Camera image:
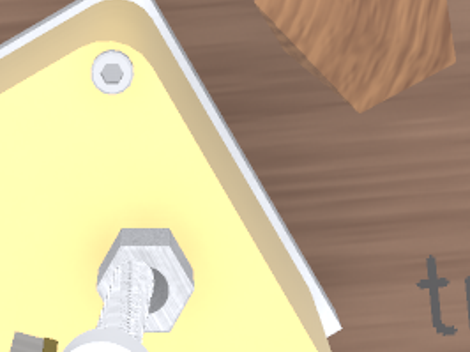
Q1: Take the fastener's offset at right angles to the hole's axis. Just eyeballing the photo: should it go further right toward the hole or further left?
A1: It should go further right.
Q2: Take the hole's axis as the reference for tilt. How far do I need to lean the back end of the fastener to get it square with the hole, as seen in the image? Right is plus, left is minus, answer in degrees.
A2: 4°
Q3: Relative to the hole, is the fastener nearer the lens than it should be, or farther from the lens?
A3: Nearer
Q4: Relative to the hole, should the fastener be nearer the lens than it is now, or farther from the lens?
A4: Farther
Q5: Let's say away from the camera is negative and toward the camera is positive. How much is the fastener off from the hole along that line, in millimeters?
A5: +3.0 mm
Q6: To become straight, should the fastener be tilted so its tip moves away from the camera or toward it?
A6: It should be tilted so its tip moves toward the camera.
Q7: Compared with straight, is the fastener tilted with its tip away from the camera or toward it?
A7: It's tilted with its tip away from the camera.
